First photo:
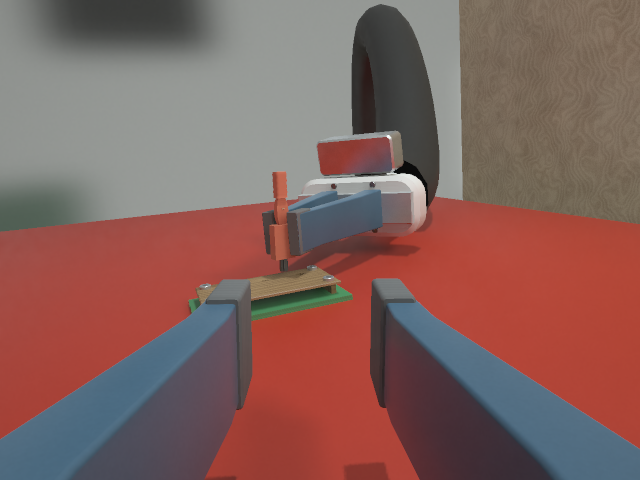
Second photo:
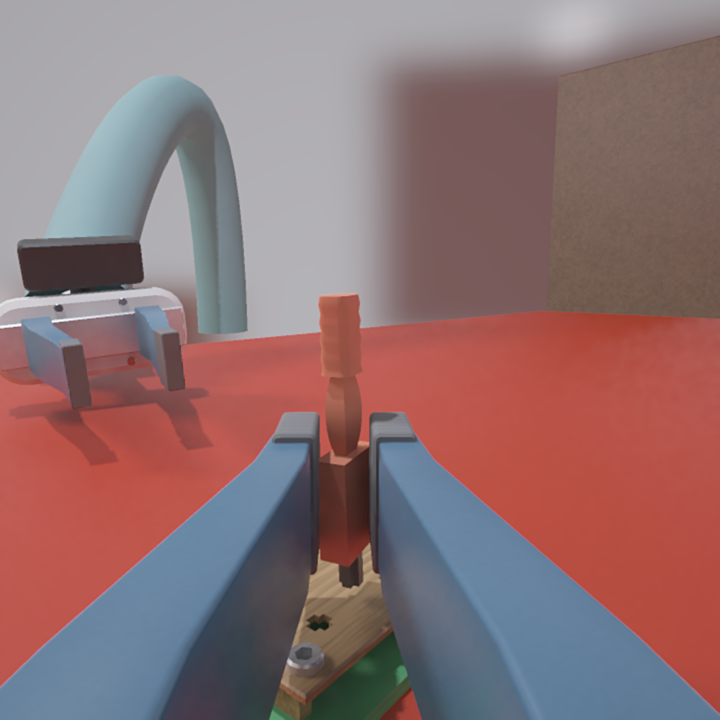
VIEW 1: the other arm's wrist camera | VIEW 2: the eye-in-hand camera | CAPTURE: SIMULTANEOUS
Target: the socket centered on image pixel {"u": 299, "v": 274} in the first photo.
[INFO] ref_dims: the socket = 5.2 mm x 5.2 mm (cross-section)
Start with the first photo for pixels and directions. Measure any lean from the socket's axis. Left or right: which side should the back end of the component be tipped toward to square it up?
Left
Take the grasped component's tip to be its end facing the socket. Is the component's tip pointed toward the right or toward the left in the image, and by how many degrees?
Toward the left, 3°
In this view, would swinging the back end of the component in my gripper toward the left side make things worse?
No
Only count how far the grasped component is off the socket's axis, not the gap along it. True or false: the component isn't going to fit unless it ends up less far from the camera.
False
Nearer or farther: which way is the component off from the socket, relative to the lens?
Nearer
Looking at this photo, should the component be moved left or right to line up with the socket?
It should be moved right.
